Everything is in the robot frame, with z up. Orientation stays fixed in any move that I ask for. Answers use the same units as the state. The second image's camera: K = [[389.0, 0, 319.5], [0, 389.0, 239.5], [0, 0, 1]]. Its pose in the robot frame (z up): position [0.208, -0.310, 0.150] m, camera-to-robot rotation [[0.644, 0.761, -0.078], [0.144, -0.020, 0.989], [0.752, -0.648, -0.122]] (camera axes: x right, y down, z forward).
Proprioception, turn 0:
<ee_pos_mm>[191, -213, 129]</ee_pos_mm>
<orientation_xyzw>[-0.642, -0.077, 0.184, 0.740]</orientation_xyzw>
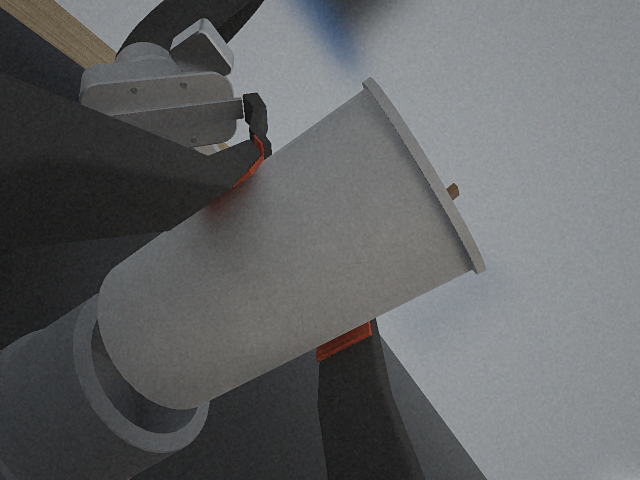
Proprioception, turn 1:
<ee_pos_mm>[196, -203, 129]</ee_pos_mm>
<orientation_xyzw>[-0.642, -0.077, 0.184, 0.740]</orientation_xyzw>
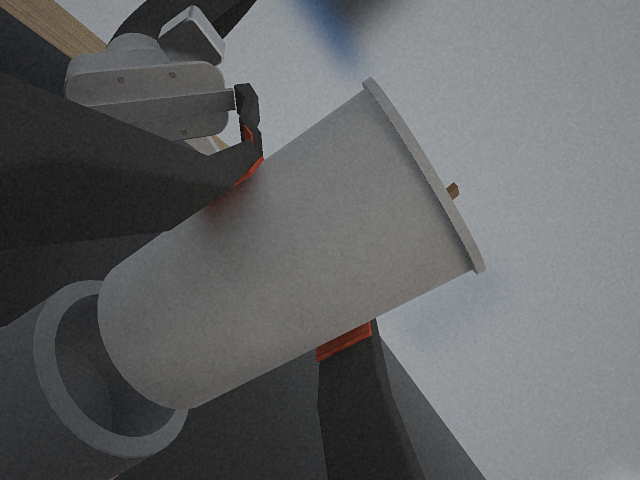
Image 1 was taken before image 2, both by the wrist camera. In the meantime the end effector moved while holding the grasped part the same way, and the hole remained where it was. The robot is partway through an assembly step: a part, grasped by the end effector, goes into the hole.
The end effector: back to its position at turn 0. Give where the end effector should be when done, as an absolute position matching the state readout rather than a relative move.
[191, -213, 129]

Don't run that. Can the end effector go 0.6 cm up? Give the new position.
[196, -203, 135]
